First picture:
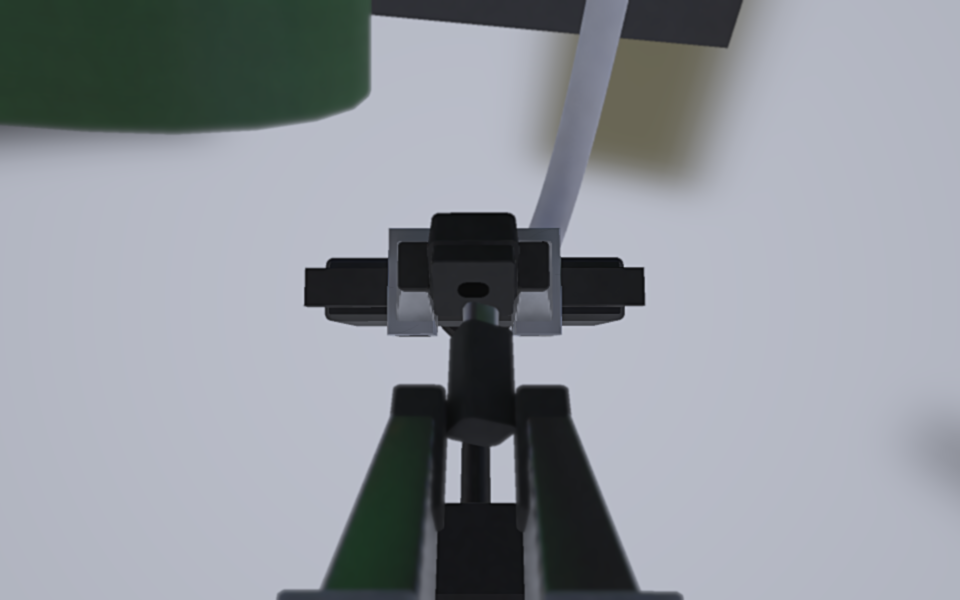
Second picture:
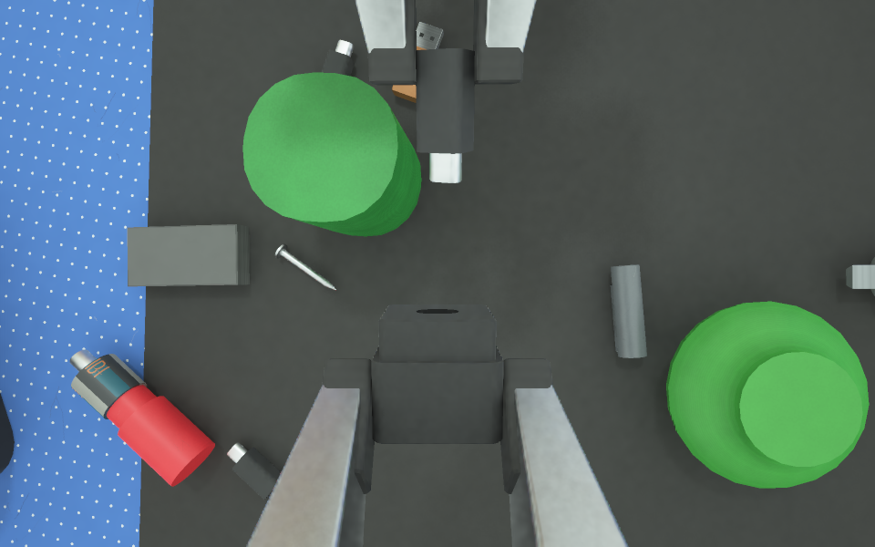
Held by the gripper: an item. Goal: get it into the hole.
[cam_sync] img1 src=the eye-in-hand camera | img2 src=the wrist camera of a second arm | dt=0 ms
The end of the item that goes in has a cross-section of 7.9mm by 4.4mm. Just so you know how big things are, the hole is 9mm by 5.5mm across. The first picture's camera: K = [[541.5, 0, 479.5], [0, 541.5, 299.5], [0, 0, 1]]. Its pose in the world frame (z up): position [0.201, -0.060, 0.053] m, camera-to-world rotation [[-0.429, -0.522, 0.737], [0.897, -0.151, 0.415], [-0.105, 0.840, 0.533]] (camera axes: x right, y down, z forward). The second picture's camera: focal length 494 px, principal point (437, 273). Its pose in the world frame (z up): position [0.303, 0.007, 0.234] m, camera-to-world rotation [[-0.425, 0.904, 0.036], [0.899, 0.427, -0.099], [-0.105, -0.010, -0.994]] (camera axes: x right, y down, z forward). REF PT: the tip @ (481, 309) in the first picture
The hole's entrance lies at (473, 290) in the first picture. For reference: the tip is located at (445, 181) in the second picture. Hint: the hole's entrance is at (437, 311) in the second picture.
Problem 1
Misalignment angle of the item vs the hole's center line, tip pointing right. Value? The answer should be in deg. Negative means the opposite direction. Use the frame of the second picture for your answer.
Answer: 0

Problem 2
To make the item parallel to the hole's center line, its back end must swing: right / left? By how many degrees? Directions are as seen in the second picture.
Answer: 0 degrees

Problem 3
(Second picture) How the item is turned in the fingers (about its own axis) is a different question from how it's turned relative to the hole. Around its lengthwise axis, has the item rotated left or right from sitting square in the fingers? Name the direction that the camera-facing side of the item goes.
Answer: left

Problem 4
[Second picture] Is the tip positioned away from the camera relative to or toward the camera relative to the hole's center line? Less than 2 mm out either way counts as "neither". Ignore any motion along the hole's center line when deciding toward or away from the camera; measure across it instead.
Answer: away

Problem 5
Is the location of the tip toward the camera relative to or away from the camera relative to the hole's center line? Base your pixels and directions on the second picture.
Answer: away

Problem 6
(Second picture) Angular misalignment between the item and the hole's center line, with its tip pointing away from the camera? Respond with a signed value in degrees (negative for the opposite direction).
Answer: 14

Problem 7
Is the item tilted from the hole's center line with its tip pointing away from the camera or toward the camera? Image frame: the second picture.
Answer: away

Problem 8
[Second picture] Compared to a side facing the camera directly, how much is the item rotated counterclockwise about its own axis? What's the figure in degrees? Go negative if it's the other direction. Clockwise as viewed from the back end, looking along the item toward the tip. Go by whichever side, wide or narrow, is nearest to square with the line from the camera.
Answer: -25

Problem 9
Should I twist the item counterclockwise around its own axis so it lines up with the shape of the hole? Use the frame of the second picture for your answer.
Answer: yes

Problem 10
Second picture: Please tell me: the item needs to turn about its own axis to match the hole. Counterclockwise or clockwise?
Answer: counterclockwise
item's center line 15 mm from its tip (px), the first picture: (480, 370)
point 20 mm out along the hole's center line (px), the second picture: (437, 215)
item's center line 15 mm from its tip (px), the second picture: (445, 115)
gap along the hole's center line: 28.5 mm
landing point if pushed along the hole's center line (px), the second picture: (445, 300)
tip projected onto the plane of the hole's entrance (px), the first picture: (480, 239)
